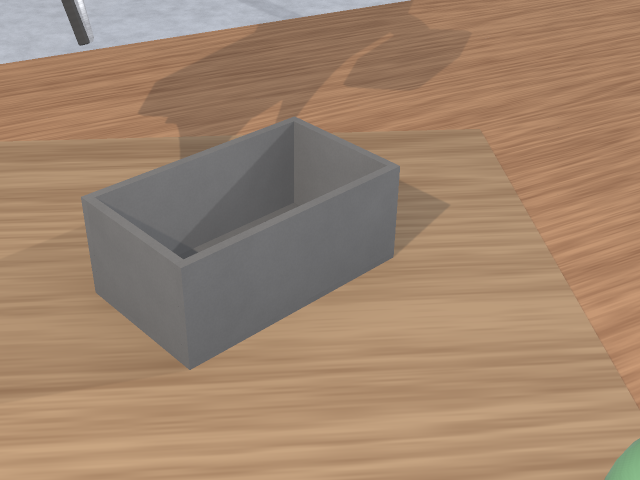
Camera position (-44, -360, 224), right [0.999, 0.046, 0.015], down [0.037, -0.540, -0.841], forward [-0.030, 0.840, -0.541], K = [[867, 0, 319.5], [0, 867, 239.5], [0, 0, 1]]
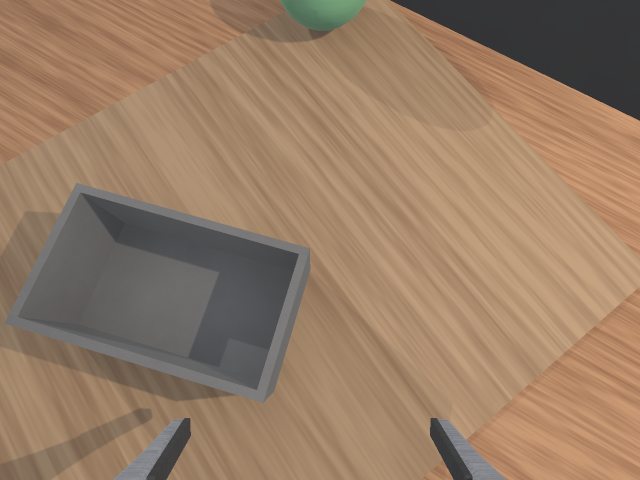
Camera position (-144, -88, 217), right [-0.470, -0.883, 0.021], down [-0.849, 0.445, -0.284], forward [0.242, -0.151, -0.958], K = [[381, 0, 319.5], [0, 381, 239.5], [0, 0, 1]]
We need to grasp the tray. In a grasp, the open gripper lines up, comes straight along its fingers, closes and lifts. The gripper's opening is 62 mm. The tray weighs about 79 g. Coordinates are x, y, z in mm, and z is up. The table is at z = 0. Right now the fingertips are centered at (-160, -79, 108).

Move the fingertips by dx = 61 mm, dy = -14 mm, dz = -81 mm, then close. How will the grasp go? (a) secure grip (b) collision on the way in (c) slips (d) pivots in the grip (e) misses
a

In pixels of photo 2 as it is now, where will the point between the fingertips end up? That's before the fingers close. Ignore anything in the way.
(280, 266)

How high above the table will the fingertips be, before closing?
27 mm

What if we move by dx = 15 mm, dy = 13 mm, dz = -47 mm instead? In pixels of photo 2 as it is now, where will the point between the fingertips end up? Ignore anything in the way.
(264, 382)

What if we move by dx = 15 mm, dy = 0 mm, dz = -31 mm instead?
(291, 369)

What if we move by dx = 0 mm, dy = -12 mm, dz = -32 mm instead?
(341, 391)
